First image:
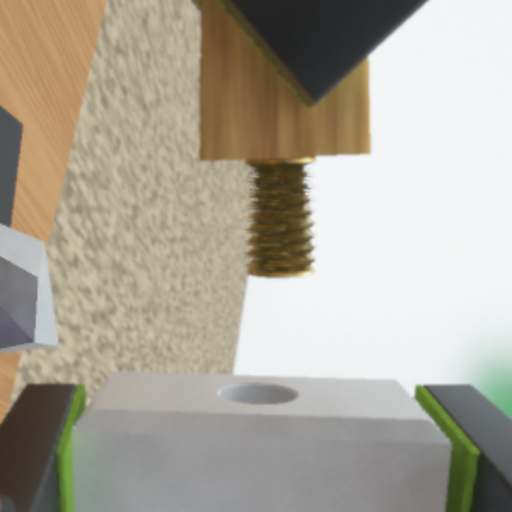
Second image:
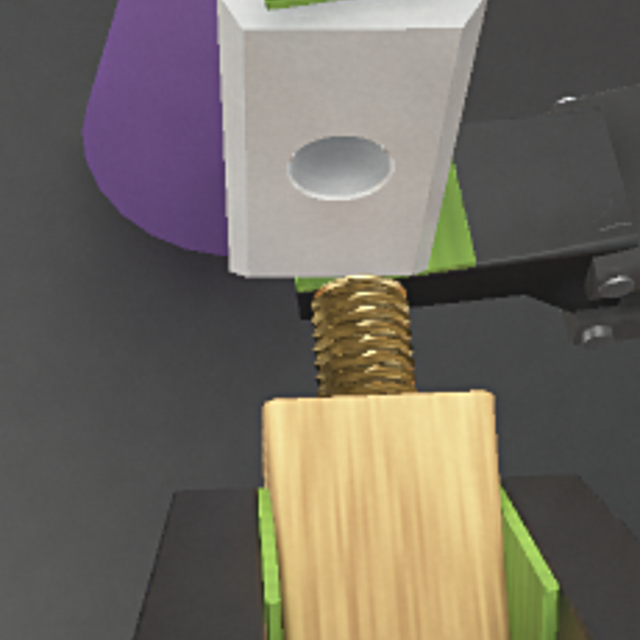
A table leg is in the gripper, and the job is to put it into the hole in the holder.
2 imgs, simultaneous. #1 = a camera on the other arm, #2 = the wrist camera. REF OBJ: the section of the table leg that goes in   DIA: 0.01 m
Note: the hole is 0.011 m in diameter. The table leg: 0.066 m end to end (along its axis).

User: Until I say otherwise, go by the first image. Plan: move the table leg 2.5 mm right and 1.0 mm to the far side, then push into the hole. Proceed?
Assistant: No. That move goes the wrong way. Swing the table leg's rear end 3° right, pivoting on its tip. Move the table leg 2.5 mm left and 1.0 mm to the far side. Then guide it straight in.

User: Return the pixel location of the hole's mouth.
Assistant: (258, 393)

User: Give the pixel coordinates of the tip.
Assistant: (281, 273)

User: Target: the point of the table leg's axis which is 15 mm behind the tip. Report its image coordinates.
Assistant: (280, 160)

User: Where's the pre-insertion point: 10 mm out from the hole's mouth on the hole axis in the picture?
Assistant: (260, 324)

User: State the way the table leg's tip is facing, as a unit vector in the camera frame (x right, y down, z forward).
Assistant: [0.04, 0.97, 0.25]

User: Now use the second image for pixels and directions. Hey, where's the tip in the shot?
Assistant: (359, 295)

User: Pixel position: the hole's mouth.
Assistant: (340, 169)

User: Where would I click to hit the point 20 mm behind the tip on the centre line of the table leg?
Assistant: (374, 482)

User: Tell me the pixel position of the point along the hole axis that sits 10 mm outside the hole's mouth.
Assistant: (343, 247)

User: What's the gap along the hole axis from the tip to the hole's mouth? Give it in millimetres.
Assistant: 17.4 mm

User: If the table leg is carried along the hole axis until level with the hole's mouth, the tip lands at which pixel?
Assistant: (351, 155)

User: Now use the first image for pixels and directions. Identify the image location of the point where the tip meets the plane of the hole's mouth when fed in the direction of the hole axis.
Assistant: (275, 395)

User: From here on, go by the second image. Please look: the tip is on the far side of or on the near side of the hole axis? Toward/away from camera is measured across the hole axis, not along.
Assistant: Near side

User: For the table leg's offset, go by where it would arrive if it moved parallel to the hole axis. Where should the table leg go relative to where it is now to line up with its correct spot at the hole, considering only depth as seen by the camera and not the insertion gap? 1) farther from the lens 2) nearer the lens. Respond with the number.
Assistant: 1
